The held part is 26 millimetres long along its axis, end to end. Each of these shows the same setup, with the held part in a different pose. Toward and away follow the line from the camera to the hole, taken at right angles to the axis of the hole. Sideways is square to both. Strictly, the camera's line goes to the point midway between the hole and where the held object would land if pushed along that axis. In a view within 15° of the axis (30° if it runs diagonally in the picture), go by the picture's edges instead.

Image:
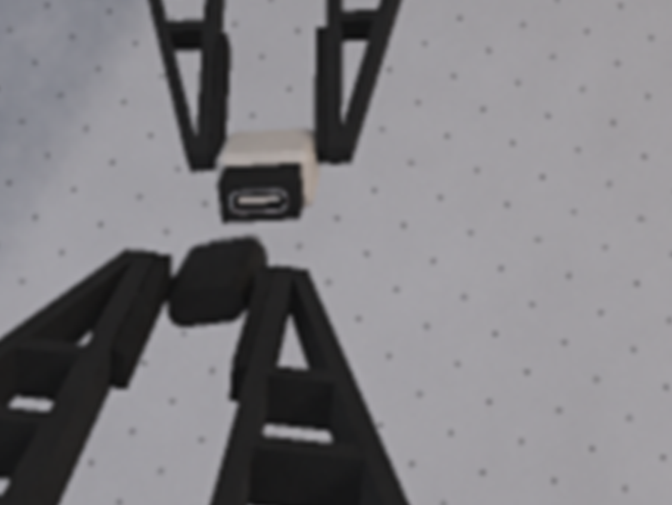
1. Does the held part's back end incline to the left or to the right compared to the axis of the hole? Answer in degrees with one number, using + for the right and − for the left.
-2

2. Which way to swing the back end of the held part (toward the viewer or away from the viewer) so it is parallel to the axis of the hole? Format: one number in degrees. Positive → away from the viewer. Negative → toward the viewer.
+5

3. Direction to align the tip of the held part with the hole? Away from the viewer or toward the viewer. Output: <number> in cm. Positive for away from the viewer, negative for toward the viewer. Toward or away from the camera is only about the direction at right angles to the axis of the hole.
+0.37

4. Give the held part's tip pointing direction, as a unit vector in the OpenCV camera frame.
[0.03, -0.28, 0.96]

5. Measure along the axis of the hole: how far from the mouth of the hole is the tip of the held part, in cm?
2.83 cm

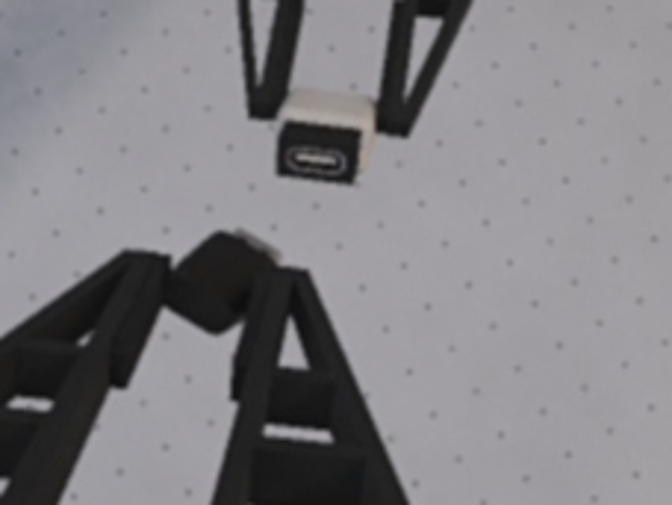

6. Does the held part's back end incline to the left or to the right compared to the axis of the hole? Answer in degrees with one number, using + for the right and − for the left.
-9

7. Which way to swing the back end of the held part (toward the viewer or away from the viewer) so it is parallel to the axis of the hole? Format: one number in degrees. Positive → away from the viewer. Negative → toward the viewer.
+3

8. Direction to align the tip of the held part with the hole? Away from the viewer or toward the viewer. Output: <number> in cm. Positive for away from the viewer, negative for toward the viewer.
-0.33

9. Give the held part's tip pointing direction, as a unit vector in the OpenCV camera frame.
[0.20, -0.27, 0.94]

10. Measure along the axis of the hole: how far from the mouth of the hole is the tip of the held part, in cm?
3.20 cm

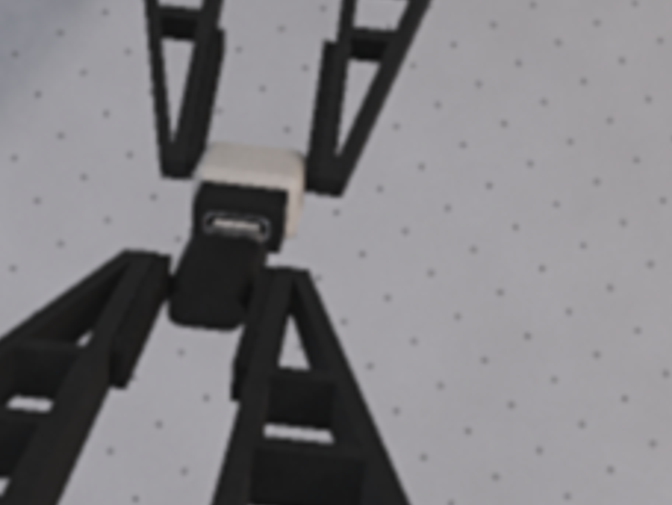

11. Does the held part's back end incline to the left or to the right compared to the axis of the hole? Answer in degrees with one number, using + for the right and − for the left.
0

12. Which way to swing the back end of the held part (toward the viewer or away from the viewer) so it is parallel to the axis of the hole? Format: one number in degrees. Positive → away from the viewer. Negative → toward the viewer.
0

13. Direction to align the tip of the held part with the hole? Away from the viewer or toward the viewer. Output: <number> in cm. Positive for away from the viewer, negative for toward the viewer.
+0.01

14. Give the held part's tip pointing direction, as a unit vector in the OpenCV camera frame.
[0.04, -0.36, 0.93]

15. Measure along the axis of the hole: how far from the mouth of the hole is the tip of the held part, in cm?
0.30 cm

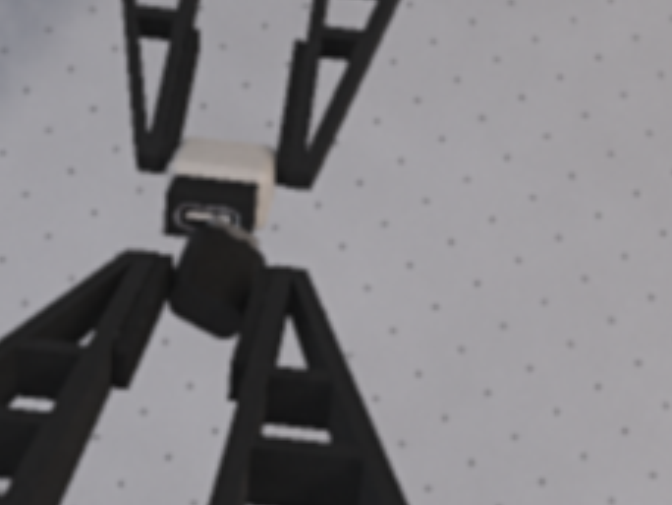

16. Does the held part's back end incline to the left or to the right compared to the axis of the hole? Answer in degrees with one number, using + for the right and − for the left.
0

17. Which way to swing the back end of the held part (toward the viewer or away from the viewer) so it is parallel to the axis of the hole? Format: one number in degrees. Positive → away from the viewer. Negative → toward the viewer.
0

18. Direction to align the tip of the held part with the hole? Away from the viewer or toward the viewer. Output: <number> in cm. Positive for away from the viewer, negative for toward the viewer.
+0.42

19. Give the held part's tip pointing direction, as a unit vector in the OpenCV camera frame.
[0.03, -0.37, 0.93]

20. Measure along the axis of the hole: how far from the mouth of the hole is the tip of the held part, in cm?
1.14 cm

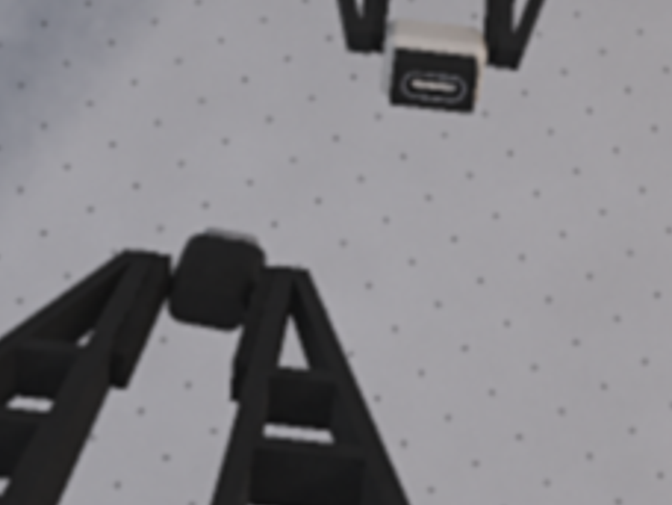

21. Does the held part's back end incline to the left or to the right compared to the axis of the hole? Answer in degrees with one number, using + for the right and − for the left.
0

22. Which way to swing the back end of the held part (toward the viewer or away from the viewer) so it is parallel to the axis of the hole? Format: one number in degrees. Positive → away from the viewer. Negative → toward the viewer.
+2

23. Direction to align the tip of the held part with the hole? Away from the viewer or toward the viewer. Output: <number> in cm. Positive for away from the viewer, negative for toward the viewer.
-2.16

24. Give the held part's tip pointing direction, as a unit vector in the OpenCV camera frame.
[0.02, -0.33, 0.94]

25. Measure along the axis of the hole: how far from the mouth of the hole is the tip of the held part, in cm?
Can't tell exactly from nearly end-on: probably 0.40 to 2.60 cm. A look from the side would help.

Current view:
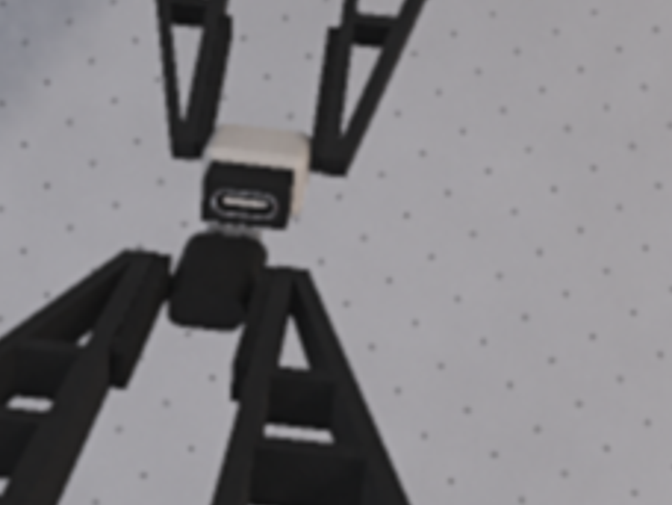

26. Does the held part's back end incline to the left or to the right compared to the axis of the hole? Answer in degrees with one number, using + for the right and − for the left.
0

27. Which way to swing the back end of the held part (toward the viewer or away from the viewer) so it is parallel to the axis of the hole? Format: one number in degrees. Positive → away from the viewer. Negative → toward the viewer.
0

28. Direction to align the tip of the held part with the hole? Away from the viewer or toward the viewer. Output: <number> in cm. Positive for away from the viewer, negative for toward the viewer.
0.00

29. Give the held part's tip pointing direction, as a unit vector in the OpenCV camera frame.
[0.03, -0.37, 0.93]

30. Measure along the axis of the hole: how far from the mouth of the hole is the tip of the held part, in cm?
1.18 cm

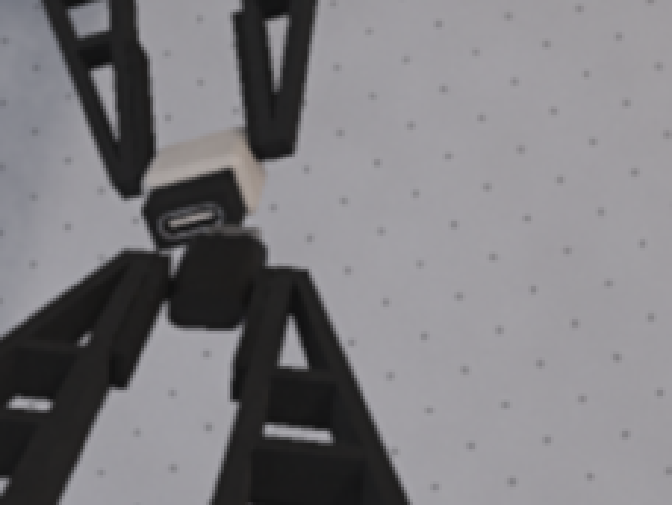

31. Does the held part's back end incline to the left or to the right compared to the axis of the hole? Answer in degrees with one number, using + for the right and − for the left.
-2

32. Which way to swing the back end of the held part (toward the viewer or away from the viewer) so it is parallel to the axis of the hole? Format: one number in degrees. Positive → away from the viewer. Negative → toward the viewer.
+2

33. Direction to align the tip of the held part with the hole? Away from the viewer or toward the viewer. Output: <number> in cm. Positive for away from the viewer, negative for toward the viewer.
+0.24

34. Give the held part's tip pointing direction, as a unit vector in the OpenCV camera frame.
[0.04, -0.36, 0.93]

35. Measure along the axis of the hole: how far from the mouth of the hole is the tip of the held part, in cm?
0.46 cm

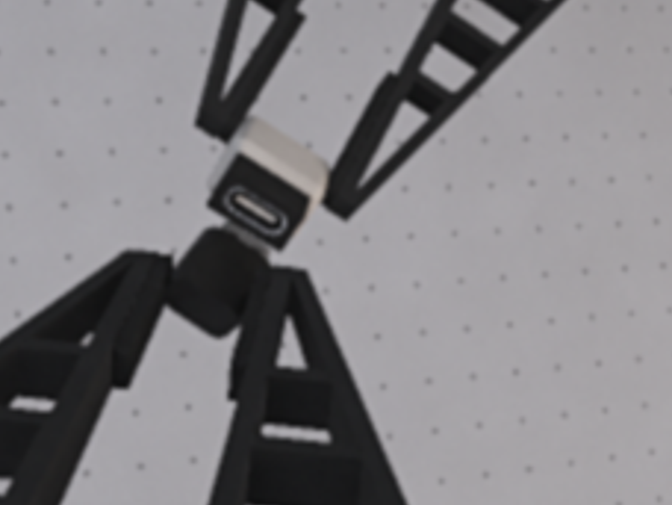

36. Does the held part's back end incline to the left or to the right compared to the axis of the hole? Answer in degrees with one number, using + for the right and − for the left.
-4

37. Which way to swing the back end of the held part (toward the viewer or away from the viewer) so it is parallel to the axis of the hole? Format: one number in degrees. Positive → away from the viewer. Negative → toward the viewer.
+1

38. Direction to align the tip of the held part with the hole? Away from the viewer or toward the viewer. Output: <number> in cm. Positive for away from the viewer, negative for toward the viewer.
-0.24

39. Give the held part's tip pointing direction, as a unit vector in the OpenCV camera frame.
[0.12, -0.31, 0.94]

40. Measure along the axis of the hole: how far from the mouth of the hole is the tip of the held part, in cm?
0.60 cm
